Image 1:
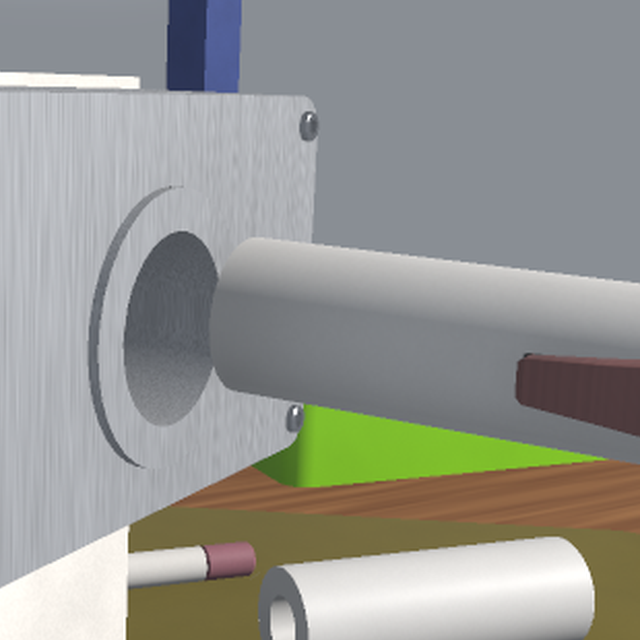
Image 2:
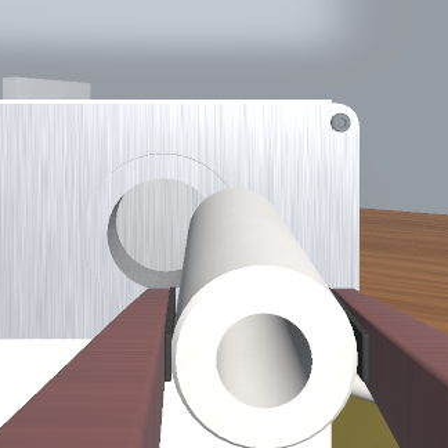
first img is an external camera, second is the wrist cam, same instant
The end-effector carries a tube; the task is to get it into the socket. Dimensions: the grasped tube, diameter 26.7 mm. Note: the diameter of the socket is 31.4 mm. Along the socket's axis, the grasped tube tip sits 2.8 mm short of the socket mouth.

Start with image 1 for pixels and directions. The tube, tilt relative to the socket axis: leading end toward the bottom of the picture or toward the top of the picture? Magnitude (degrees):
1° up
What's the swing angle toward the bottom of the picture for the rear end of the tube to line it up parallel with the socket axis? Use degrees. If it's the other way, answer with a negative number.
-1
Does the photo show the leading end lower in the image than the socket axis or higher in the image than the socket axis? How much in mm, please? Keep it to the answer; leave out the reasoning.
4 mm higher
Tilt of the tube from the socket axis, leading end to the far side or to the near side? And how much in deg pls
1° to the far side
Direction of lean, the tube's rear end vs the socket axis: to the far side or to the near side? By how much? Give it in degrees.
1° to the near side
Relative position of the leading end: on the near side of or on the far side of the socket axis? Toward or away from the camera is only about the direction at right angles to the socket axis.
far side
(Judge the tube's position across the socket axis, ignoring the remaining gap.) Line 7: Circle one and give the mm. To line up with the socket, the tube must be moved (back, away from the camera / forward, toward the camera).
Forward, toward the camera, 20 mm
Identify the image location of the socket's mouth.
(175, 329)
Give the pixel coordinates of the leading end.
(248, 314)
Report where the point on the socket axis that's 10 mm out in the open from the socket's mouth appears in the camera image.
(230, 336)
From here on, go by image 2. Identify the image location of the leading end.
(236, 236)
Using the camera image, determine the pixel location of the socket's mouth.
(163, 234)
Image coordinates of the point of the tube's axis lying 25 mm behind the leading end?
(241, 261)
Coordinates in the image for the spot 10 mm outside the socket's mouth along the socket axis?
(161, 242)
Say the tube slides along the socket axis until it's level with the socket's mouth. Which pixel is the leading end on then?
(235, 234)
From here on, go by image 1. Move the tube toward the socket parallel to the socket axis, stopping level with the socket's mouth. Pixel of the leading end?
(234, 313)
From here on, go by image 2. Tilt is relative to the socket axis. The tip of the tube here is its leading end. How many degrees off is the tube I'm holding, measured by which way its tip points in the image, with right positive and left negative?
2°
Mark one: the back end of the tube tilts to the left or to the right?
left
